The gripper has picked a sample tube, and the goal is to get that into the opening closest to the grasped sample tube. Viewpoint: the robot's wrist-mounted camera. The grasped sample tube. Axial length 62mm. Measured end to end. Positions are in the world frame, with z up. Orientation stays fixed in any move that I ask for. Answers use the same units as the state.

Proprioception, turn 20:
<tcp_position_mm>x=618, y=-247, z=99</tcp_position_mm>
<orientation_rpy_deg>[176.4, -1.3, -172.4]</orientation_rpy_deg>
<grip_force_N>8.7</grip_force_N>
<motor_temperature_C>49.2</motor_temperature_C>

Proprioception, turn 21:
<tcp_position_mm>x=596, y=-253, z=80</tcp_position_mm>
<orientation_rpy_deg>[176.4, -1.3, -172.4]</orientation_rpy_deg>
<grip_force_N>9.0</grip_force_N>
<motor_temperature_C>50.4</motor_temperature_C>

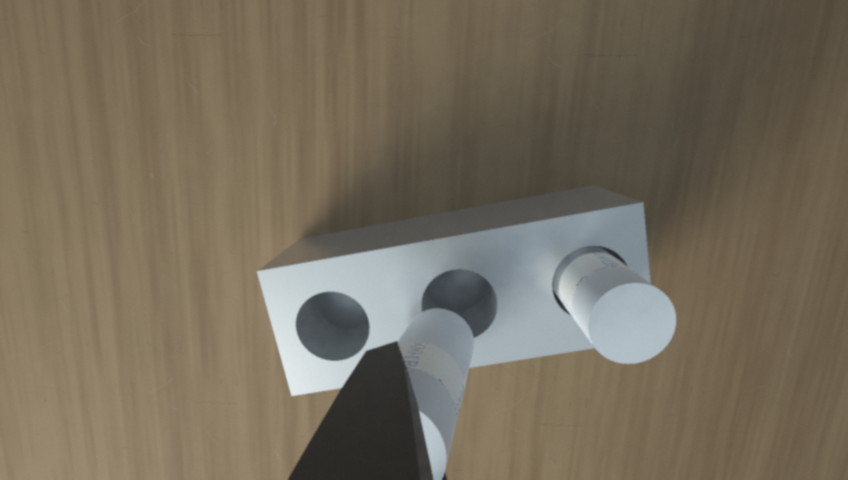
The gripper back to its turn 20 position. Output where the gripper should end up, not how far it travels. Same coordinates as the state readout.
x=618, y=-247, z=99

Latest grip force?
9.0 N
